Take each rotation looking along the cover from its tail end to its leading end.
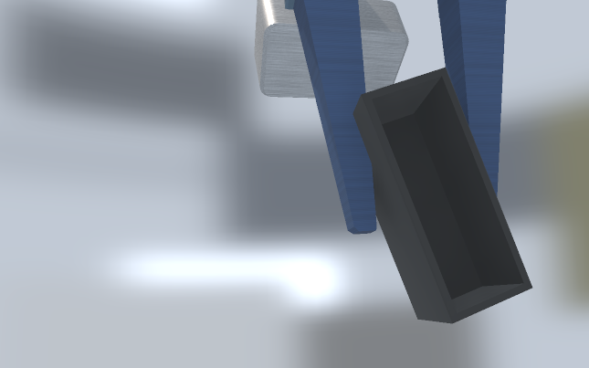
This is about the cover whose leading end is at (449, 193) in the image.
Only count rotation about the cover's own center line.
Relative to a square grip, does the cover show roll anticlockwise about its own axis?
No
